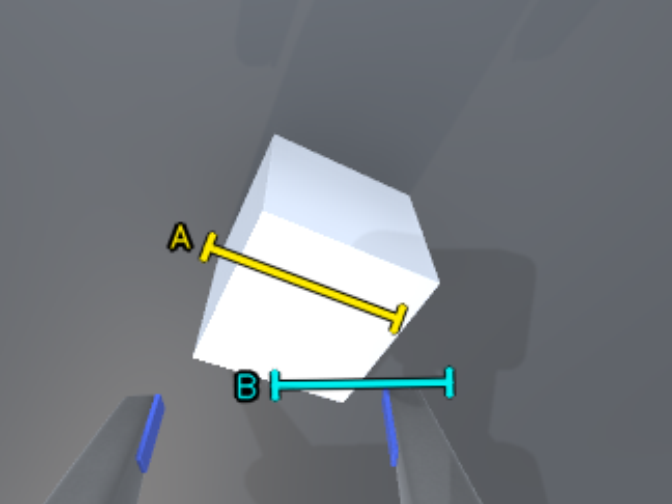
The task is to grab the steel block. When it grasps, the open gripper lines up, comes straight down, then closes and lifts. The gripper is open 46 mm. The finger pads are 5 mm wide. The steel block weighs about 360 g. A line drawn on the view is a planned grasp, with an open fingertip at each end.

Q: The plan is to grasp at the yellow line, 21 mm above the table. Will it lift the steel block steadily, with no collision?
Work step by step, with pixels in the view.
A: Open fingertips: [208, 247] and [398, 318]
Way in: clear.
The fingers overlap it by 13 mm from their tips.
Width at the pads: 34 mm
Once gripped, the pads press on it head-on.
Weight: about 360 g
Center of mass: [309, 270], 1 mm horizontally from the middle of where it's gripped
The pads can hold that.
Answer: Yes
